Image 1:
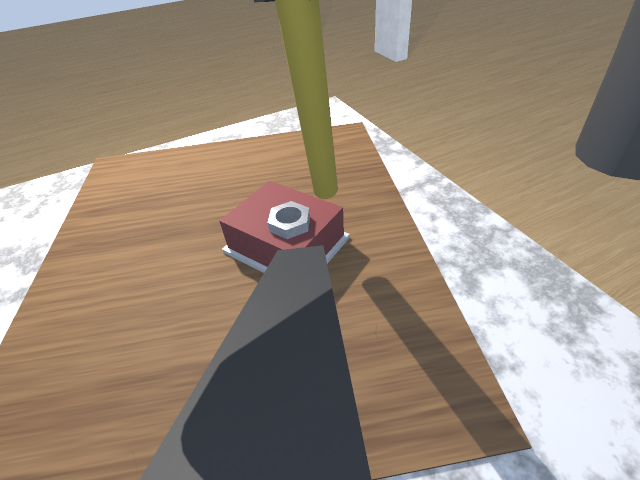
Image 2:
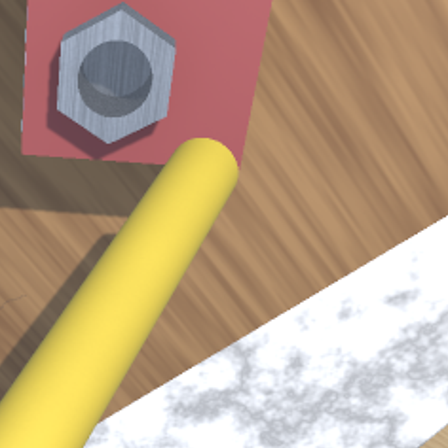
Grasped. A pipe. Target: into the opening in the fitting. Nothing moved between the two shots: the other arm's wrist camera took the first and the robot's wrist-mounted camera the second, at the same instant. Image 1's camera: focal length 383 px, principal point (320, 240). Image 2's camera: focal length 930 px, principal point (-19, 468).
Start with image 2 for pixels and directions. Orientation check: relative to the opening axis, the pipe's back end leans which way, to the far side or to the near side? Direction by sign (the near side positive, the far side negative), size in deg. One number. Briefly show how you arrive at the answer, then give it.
Tip at (203, 171)
50 mm back along its center line: (126, 291)
If it were straight, that would be at (209, 268)
The difference has a component of 29.5 px to the far side
At about 4.76 px/mm, that's 29.5 / 4.76 = 6.2 mm
Its back end leans asin(6.2 / 50) = 7° that way, so its tip points to the near side
=> -7
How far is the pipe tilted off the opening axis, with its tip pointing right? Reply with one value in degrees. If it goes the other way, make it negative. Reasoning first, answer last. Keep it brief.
Tip at (203, 171)
50 mm back along its center line: (126, 291)
If it were straight, that would be at (209, 268)
The difference has a component of 82.1 px left
At about 5.33 px/mm, that's 82.1 / 5.33 = 15.4 mm
Its back end leans asin(15.4 / 50) = 18° that way, so its tip points right
=> 18
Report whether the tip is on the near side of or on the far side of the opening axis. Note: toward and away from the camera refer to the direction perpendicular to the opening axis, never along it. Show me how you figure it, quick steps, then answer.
Image 2: tip at (203, 171), opening at (114, 79)
Image 1: tip at (325, 188), opening at (288, 215)
Let g be the gap along the axis, d the offset away from image 2's camera, and s the offset to the right in image 2
s ≈ 20.7 mm
In image 2 it looks 16.6 mm out along the axis: 0.27 g + 0.95 d - 0.16 s = 16.6
In image 1 it looks 13.2 mm out along the axis: 0.78 g - 0.39 d + 0.5 s = 13.2
Solving: g = 12.4 mm, d = 17.4 mm
=> far side
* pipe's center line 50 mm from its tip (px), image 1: (317, 135)
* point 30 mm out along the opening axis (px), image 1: (282, 176)
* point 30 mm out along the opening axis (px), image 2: (107, 121)
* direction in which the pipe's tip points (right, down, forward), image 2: [0.44, -0.67, 0.60]
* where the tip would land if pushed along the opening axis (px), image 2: (201, 152)
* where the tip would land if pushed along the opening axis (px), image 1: (326, 203)
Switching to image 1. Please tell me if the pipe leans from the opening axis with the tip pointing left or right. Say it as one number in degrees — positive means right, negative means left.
4
